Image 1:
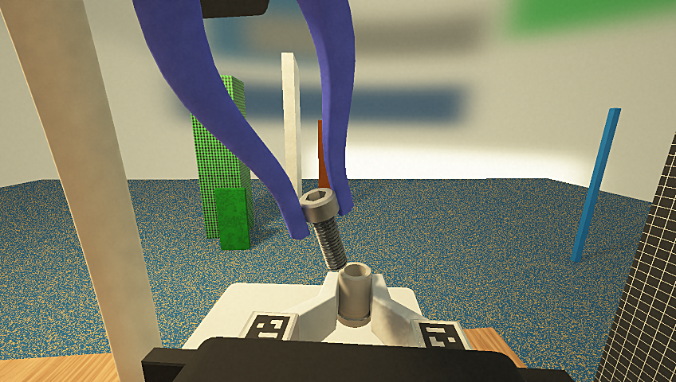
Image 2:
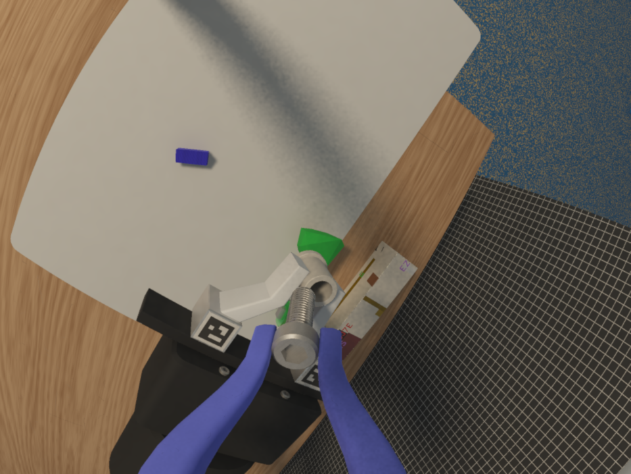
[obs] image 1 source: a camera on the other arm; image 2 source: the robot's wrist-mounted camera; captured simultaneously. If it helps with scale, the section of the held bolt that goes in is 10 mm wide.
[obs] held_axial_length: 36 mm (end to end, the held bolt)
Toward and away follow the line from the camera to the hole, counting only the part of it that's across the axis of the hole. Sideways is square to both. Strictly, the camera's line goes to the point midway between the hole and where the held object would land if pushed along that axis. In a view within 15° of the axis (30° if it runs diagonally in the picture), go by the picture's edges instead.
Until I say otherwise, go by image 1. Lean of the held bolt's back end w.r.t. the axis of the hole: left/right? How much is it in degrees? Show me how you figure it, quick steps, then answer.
Tip at [337, 263]
30 mm back along its center line: [320, 209]
If it were straight, that would be at [337, 201]
The difference has a component of 16.7 px left
At about 2.38 px/mm, that's 16.7 / 2.38 = 7.0 mm
Its back end leans asin(7.0 / 30) = 13° that way, so its tip points right
Answer: left, 13°
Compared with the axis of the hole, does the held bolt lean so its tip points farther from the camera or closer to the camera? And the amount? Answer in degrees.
farther, 11°
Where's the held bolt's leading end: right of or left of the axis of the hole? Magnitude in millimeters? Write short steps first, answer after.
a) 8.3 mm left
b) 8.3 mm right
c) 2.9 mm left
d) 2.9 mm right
Tip at [337, 263], hole at [355, 270]
Gap along the axis ≈ 5.3 mm
Pushed straight in, it lands at [337, 274]
Its miss has a component of 17.7 px left
Scale that way ≈ 2.12 px/mm
Offset = 17.7 / 2.12 = 8.3 mm
Answer: a
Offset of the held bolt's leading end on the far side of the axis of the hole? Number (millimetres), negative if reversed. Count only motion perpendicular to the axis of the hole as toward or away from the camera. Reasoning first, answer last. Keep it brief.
Image 1: tip at [337, 263], hole at [355, 270]
Image 2: tip at [303, 296], hole at [320, 291]
Let g be the gap along the axis, d the offset away from image 1's camera, and s the offset to the right in image 1
s ≈ -8.4 mm
In image 1 it looks 2.5 mm out along the axis: 0.85 g + 0.53 d + 0.02 s = 2.5
In image 2 it looks -7.1 mm across the axis (right is positive): 0.88 d + 0.48 s = -7.1
Solving: g = 5.3 mm, d = -3.5 mm
Answer: -3.5
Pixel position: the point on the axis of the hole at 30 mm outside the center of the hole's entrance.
[356, 211]
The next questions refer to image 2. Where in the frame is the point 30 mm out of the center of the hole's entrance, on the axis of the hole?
[342, 331]
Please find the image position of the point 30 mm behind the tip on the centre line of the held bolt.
[296, 342]
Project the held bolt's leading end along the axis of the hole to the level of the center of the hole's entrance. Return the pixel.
[300, 290]
